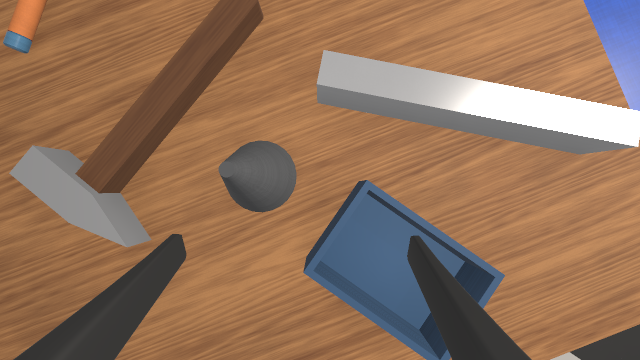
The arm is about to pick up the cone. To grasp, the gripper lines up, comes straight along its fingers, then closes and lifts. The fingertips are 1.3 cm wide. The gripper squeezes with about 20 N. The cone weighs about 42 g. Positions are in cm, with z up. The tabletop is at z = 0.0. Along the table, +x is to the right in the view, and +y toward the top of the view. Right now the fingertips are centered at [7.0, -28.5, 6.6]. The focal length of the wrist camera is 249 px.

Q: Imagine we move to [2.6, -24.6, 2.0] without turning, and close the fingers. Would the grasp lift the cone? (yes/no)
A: yes
